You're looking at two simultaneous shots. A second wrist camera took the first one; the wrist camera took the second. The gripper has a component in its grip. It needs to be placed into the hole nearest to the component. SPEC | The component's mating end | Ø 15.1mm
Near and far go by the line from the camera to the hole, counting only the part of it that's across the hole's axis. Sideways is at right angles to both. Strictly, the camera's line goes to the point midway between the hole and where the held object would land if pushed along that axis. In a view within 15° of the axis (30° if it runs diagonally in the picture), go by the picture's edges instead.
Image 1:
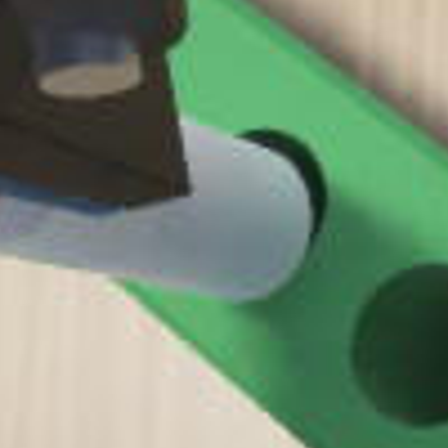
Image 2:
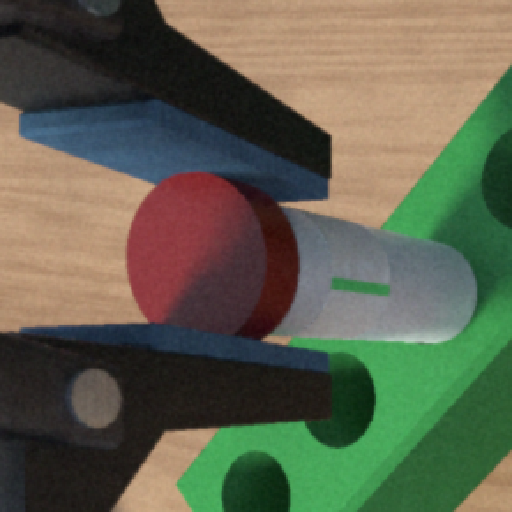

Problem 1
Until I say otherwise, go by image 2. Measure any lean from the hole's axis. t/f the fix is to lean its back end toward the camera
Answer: false
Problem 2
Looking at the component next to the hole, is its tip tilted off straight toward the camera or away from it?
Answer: Its tip is tilted off away from the camera.
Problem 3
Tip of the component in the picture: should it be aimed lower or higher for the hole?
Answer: lower
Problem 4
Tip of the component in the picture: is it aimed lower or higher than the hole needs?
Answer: higher
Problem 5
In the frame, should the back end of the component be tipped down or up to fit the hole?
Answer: up
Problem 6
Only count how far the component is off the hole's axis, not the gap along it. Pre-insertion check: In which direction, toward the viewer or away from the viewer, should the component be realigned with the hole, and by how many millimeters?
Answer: Away from the viewer, 2.4 mm
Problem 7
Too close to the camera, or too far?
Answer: Too close.
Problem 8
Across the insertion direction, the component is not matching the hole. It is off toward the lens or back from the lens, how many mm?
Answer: Toward the lens, 2.4 mm.
